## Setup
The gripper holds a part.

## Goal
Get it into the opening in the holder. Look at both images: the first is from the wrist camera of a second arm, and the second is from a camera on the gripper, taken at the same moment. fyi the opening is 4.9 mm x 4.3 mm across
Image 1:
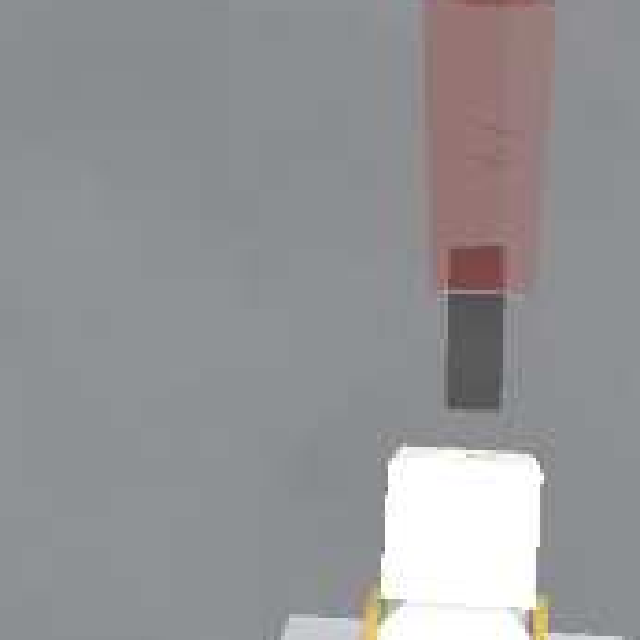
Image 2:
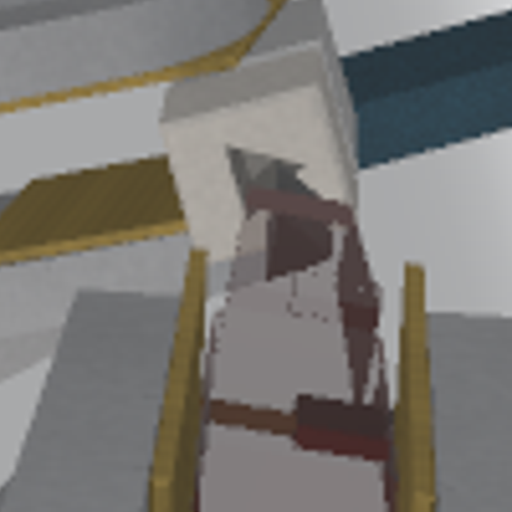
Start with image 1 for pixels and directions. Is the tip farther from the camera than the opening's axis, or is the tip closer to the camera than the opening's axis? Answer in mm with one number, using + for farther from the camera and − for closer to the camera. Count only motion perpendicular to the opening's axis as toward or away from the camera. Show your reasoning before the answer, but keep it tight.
Image 1: tip at [480, 410], opening at [466, 455]
Image 2: tip at [291, 196], opening at [258, 177]
Let g be the gap along the axis, d the offset away from image 1's camera, and s the offset to the right in image 1
s ≈ 0.8 mm
In image 1 it looks 2.9 mm out along the axis: 1.0 g + 0.08 d = 2.9
In image 2 it looks 2.0 mm across the axis (right is positive): 0.94 d + 0.34 s = 2.0
Solving: g = 2.8 mm, d = 1.8 mm
So: 1.8
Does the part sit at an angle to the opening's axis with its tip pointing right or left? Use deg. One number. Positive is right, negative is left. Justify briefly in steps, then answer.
Tip at [480, 410]
20 mm back along its center line: [488, 100]
If it were straight, that would be at [499, 99]
The difference has a component of 11.4 px left
At about 15.4 px/mm, that's 11.4 / 15.4 = 0.7 mm
Its tail end leans asin(0.7 / 20) = 2° that way, so its tip points right
So: 2
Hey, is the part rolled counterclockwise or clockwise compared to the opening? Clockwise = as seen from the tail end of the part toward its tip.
clockwise
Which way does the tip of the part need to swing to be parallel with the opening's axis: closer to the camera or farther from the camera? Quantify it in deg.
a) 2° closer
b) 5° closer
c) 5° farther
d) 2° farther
d
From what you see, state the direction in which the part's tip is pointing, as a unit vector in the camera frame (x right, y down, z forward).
[-0.03, 1.00, -0.07]
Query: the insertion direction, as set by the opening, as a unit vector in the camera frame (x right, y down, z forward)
[-0.06, 1.00, -0.03]
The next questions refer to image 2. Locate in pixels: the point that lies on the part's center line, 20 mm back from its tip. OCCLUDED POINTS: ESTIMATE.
[293, 307]
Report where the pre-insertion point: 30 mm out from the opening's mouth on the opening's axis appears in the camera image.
[241, 375]
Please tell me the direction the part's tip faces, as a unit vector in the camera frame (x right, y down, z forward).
[0.00, -0.11, 0.99]
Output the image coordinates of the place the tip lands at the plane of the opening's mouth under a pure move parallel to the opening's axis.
[292, 181]
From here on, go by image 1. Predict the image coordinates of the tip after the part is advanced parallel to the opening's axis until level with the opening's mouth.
[478, 453]
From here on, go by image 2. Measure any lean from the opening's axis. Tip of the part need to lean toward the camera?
Yes
